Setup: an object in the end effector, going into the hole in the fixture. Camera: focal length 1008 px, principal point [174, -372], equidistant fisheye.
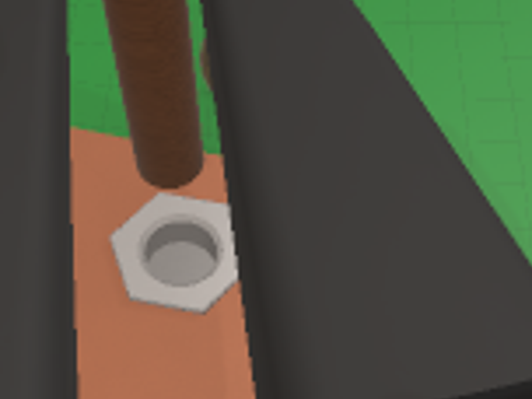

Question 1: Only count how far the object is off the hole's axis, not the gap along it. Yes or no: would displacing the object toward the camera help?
No
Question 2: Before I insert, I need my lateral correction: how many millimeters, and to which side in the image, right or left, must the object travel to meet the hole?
1.3 mm, right
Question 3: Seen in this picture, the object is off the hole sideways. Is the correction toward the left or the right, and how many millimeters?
Toward the right, 1.3 mm
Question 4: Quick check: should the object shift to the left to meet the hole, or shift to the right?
It should shift to the right.
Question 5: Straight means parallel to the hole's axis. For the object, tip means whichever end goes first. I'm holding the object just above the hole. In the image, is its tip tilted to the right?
Yes
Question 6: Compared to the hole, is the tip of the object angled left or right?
Right.
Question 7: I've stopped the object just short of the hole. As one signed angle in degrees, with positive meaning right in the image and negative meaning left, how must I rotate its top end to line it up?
3.1°
